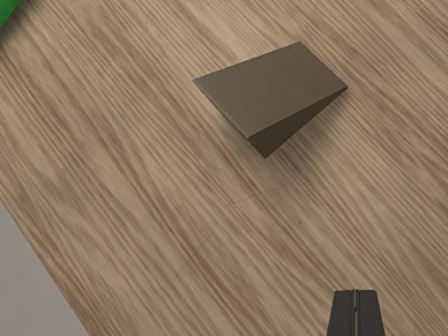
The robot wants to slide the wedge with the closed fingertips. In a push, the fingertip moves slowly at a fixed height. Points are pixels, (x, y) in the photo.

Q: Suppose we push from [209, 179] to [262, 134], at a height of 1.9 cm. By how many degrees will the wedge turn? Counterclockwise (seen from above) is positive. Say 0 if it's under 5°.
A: 14
